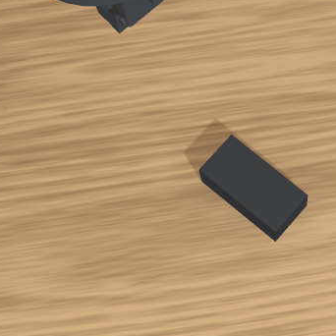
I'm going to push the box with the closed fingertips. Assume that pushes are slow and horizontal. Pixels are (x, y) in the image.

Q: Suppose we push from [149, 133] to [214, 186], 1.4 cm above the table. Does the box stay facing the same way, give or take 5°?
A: No.
